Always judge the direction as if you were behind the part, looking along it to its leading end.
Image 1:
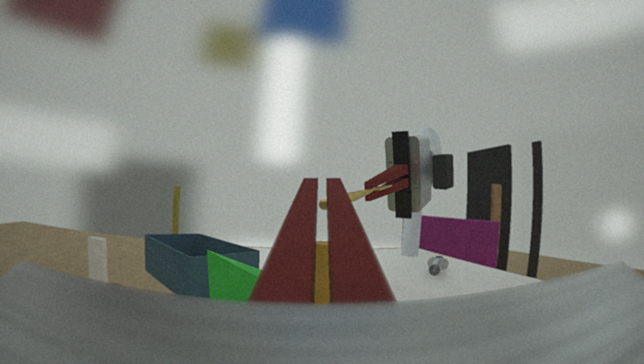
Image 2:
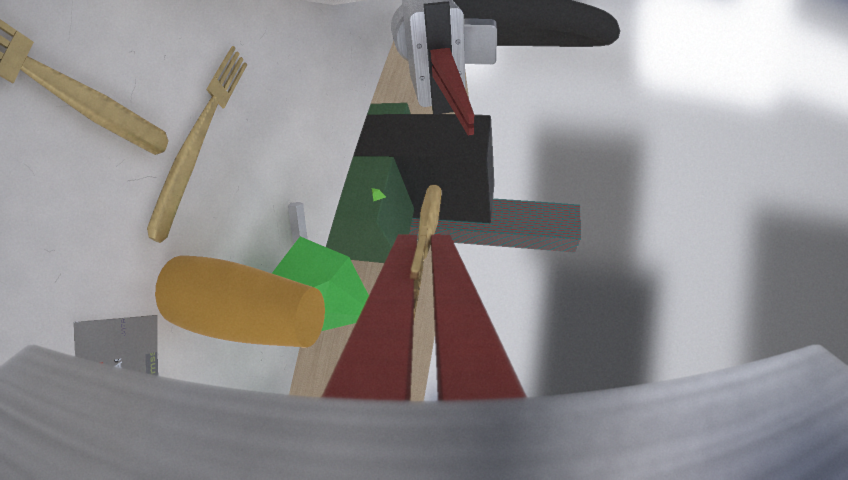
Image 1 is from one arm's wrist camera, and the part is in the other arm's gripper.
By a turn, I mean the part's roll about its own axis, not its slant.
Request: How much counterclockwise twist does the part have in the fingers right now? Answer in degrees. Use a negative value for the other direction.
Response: -6.4
